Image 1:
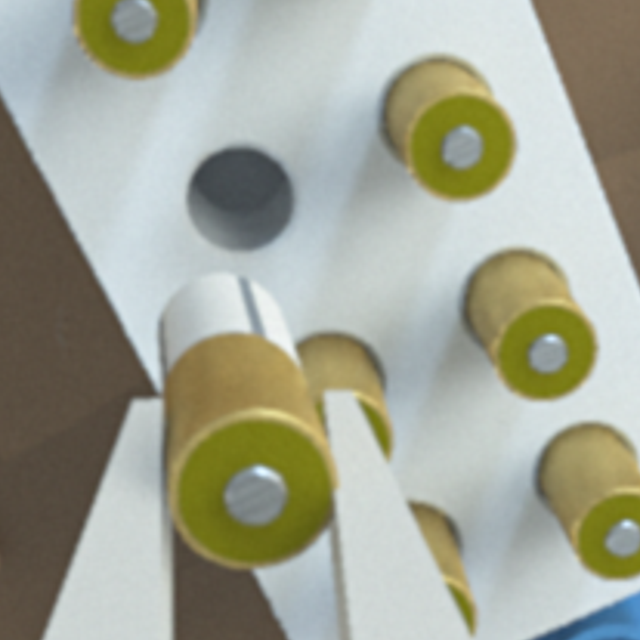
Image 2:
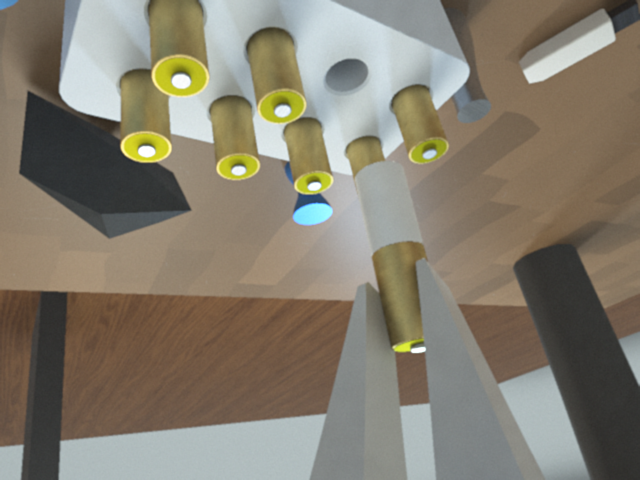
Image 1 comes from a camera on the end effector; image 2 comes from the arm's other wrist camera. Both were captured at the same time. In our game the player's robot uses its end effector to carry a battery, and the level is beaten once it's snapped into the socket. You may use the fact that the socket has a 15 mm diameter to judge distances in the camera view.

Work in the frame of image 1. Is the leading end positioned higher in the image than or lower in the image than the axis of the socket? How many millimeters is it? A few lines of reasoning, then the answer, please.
Leading end at x=220, y=334, socket at x=240, y=201
Gap along the axis ≈ 44.4 mm
Pushed straight in, it lands at x=219, y=239
Its miss has a component of 37.2 px toward the bottom of the picture
Scale that way ≈ 7.09 px/mm
Offset = 37.2 / 7.09 = 5.2 mm
Answer: lower, 5.2 mm

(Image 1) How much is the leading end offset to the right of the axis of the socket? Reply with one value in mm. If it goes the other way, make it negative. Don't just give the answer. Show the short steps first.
Leading end at x=220, y=334, socket at x=240, y=201
Gap along the axis ≈ 44.4 mm
Pushed straight in, it lands at x=219, y=239
Its miss has a component of 23.0 px to the left
Scale that way ≈ 7.29 px/mm
Offset = 23.0 / 7.29 = 3.2 mm
Answer: -3.2

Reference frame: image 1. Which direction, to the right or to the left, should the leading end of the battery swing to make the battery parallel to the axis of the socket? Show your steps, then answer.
Leading end at x=220, y=334
50 mm back along its center line: x=255, y=492
If it were straight, that would be at x=223, y=513
The difference has a component of 33.1 px to the right
At about 12.1 px/mm, that's 33.1 / 12.1 = 2.7 mm
Its back end leans asin(2.7 / 50) = 3° that way, so its leading end points to the left
Answer: right

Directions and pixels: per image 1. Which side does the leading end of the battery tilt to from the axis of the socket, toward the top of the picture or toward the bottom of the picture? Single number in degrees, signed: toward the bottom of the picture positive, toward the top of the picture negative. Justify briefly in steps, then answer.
Leading end at x=220, y=334
50 mm back along its center line: x=255, y=492
If it were straight, that would be at x=223, y=513
The difference has a component of 18.0 px toward the top of the picture
At about 10.99 px/mm, that's 18.0 / 10.99 = 1.6 mm
Its back end leans asin(1.6 / 50) = 2° that way, so its leading end points toward the bottom of the picture
Answer: 2
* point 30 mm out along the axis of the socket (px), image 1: x=244, y=256
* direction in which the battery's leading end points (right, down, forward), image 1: [-0.21, -0.32, 0.93]
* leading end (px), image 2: x=378, y=174
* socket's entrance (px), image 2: x=347, y=77
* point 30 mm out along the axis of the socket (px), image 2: x=367, y=147
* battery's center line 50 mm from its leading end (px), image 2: x=419, y=344
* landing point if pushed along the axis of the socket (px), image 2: x=347, y=64
